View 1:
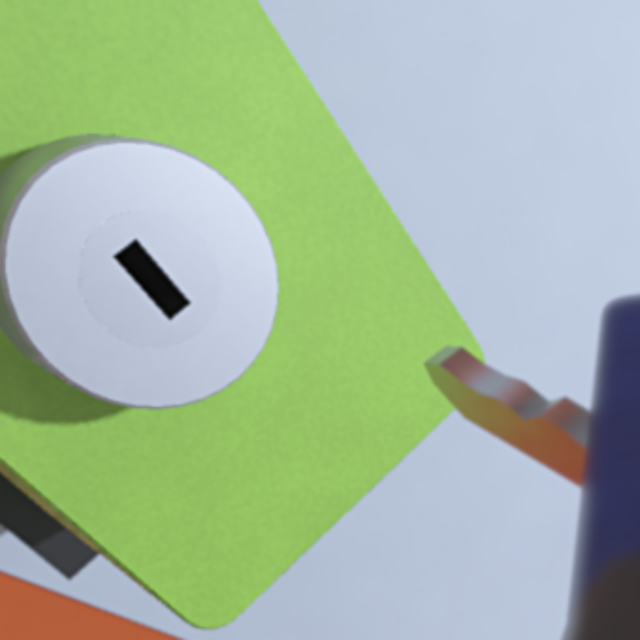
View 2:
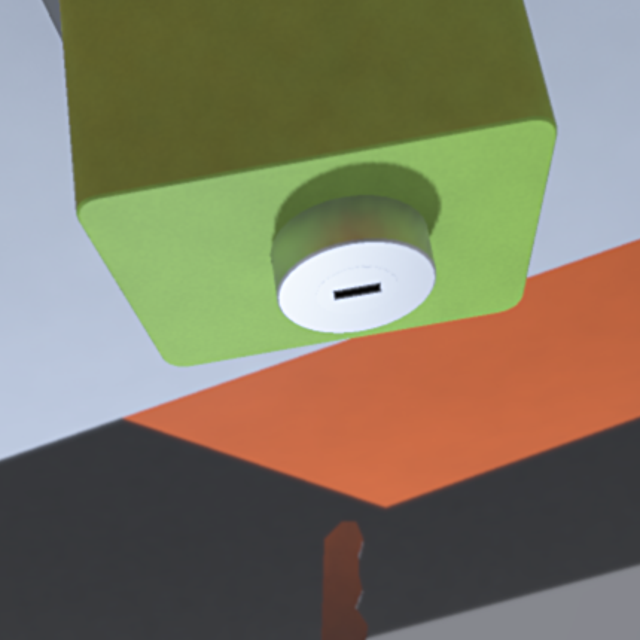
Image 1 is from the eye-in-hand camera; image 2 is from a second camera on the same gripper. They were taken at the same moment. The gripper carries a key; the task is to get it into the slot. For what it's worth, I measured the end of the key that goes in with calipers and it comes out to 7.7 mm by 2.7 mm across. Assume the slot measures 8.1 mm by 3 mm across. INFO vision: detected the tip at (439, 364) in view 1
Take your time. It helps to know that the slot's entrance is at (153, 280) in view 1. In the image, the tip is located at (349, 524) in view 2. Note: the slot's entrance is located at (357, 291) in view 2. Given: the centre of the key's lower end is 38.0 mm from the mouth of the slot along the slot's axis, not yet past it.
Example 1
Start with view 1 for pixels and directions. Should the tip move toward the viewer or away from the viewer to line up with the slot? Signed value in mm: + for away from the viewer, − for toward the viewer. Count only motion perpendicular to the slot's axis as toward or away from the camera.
-10.1
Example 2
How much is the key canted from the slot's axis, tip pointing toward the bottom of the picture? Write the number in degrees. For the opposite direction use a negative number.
-7.8
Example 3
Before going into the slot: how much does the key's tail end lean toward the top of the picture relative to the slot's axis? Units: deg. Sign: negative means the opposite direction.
-7.8
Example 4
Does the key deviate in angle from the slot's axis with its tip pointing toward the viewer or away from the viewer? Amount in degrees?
6.6° toward
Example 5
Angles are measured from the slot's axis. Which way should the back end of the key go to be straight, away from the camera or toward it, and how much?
Toward the camera, 6.6 degrees.
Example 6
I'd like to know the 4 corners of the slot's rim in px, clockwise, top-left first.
(111, 256), (135, 237), (191, 303), (169, 321)
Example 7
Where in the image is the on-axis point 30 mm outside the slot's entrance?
(288, 326)
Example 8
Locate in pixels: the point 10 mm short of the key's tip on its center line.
(510, 405)
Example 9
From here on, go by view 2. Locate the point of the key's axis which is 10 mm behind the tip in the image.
(347, 584)
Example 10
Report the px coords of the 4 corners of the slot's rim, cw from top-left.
(332, 290), (380, 281), (381, 291), (334, 300)
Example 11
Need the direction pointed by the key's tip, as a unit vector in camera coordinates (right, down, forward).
[0.02, -0.95, 0.31]
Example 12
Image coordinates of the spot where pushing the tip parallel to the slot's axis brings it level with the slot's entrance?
(315, 319)
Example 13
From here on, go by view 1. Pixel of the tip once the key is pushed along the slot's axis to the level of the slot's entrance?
(249, 302)
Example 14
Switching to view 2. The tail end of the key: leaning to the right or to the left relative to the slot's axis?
Left
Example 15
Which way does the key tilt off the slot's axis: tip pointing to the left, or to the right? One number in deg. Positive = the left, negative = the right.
-9.8
